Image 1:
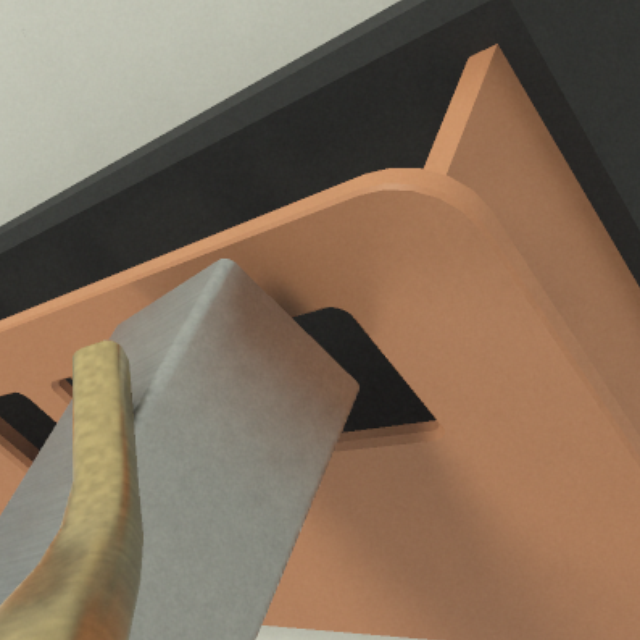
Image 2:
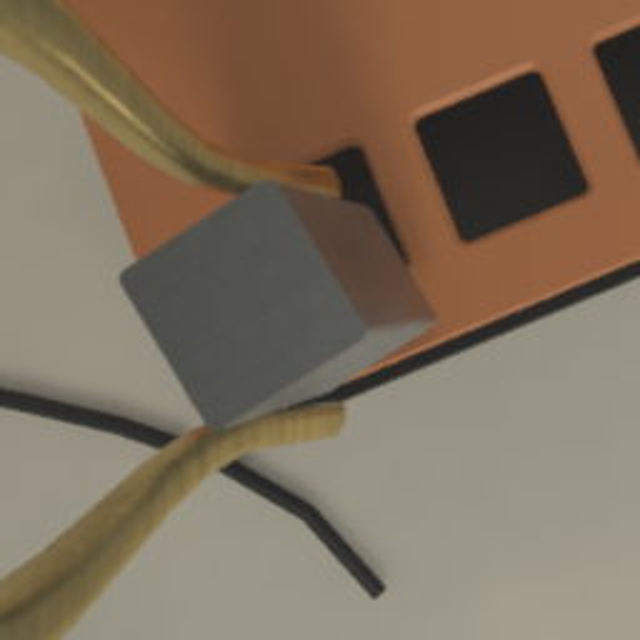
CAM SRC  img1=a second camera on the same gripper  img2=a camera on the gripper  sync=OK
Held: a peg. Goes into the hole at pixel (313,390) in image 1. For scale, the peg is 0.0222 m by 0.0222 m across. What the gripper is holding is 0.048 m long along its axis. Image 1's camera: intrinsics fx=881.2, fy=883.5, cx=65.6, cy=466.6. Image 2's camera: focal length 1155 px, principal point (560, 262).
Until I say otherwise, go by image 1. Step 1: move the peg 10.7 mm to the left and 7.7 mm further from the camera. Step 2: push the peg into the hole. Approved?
No. That move goes the wrong way. Swing the peg's tail end 4° further from the camera, pivoting on its leading end. Turn it 9° clockwise, as seen from its tail end. Move the peg 10.7 mm to the right and 7.7 mm further from the camera. Then slide it straight in.
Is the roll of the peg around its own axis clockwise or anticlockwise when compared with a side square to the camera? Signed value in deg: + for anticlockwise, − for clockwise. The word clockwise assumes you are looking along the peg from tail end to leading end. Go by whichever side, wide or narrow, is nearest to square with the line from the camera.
-25
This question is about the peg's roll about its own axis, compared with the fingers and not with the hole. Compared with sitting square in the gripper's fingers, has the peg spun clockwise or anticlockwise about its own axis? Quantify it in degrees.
anticlockwise, 31°
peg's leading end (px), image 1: (231, 357)
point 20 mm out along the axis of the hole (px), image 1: (257, 521)
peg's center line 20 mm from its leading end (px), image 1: (163, 488)
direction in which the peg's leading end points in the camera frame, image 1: [0.45, -0.76, 0.46]
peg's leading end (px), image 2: (344, 299)
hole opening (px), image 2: (318, 229)
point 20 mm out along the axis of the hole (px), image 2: (283, 213)
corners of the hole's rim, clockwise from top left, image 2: (229, 193), (357, 139), (409, 267), (279, 321)
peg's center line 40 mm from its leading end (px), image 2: (263, 303)
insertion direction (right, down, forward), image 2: [0.05, 0.10, 0.99]
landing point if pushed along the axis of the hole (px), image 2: (352, 301)
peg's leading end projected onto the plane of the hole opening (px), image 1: (247, 323)
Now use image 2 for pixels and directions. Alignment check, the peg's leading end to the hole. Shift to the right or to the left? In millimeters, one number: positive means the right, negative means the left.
-5.8
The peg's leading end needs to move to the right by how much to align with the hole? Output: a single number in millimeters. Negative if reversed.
-5.8
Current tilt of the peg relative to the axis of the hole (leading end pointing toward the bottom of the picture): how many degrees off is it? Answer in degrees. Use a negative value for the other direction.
-4
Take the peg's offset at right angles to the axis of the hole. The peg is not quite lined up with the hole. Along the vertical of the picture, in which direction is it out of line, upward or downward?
Downward
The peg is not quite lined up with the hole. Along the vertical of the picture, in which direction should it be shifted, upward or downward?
Upward
